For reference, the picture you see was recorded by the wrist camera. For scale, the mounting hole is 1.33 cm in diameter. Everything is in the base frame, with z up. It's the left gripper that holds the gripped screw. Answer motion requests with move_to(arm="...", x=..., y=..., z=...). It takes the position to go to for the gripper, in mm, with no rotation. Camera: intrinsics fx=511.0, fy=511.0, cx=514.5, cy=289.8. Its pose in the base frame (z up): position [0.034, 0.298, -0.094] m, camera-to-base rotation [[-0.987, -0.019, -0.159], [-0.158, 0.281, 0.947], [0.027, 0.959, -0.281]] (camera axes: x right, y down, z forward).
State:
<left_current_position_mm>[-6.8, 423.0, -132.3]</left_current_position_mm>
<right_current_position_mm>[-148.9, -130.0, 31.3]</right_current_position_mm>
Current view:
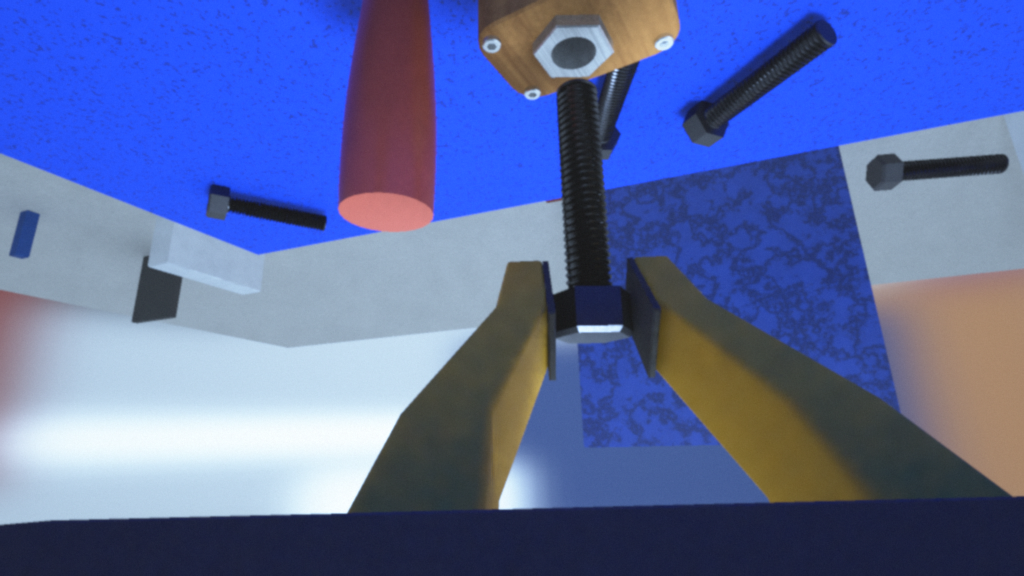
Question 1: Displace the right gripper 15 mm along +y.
move_to(arm="right", x=-148.9, y=-115.0, z=31.3)
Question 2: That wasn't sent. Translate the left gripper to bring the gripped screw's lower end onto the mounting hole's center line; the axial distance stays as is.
move_to(arm="left", x=-7.1, y=424.0, z=-132.3)
